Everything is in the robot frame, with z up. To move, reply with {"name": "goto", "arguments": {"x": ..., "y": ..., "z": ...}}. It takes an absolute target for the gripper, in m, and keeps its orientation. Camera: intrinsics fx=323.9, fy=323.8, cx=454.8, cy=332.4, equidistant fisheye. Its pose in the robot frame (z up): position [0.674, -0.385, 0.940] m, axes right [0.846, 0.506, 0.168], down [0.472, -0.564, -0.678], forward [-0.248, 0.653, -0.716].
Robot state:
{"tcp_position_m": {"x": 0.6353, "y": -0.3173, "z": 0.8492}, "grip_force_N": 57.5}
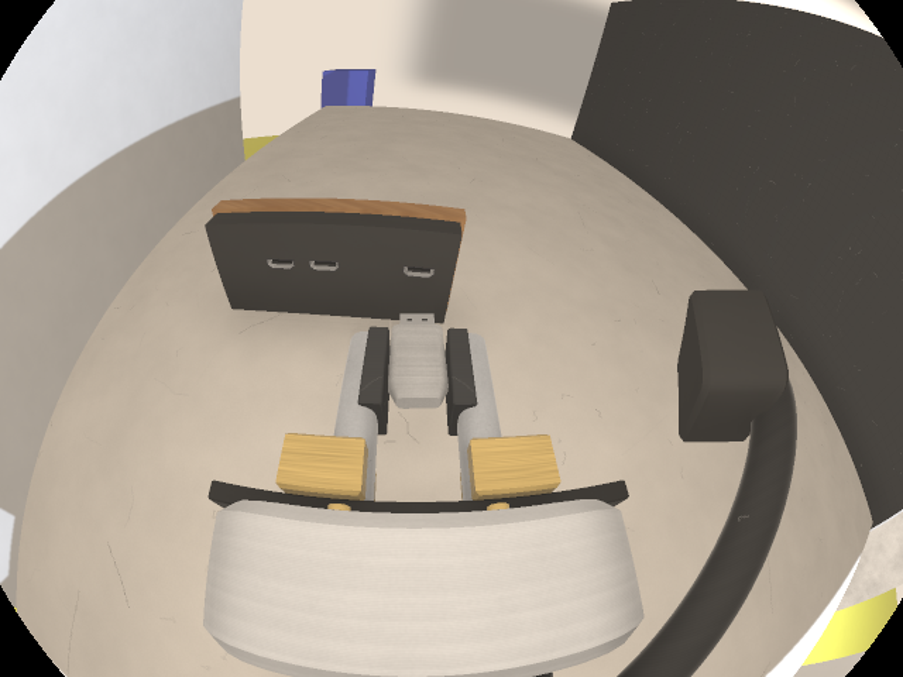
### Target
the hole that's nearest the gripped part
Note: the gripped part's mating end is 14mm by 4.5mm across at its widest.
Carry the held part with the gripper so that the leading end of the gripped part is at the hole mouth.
{"name": "goto", "arguments": {"x": 0.6179, "y": -0.2919, "z": 0.8500}}
